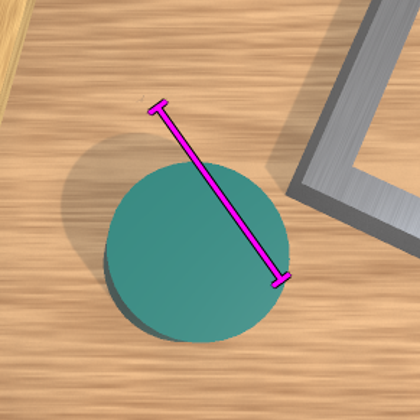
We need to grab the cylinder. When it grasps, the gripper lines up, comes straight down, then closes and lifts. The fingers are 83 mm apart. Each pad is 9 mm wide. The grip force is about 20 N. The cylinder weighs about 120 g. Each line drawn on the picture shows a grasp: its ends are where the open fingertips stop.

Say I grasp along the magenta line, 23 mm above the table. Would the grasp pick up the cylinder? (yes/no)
no
